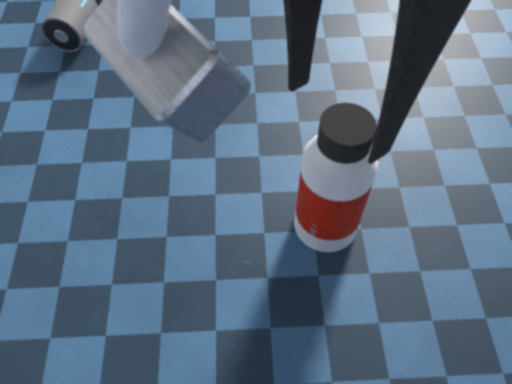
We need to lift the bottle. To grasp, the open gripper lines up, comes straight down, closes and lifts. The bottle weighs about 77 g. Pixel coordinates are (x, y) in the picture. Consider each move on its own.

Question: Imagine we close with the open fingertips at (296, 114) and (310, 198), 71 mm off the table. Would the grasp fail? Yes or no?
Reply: Yes

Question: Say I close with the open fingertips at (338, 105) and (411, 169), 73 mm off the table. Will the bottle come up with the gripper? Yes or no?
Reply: No

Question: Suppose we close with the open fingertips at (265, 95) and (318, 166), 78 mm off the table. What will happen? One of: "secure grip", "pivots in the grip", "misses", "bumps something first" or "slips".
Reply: bumps something first

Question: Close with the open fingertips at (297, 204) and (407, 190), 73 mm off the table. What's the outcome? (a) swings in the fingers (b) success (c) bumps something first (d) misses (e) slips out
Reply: d

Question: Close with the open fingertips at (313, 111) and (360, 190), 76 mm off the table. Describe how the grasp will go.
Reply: It's held firmly, and lifts cleanly.

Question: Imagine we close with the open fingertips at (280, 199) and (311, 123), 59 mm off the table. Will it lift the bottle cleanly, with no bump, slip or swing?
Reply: No
